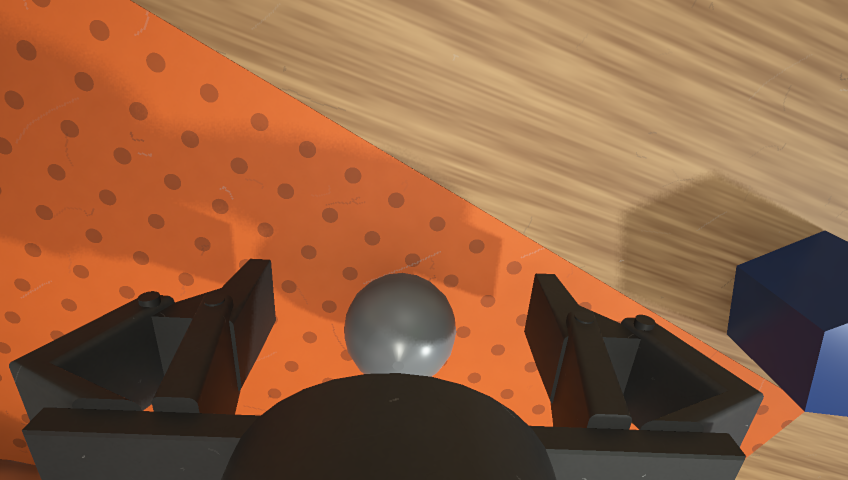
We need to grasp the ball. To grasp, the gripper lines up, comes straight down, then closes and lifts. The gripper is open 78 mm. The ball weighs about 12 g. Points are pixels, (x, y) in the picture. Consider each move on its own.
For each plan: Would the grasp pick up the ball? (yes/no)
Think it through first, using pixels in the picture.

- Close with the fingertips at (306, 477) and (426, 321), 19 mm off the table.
Way in: a finger hits the ball at (416, 341).
Answer: no

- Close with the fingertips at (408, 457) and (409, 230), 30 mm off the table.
Way in: clear.
The fingers overlap it by 4 mm from their tips.
They meet a corner or a slope.
That's too steep for friction to hold.
Answer: no

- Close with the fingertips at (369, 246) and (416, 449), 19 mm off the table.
Way in: clear.
The fingers overlap it by 14 mm from their tips.
Width at the pads: 32 mm
Once gripped, the pads press on it about 10° from head-on.
Weight: about 12 g
Center of mass: (400, 328), 3 mm horizontally from the middle of where it's gripped
The pads can hold that.
Answer: yes
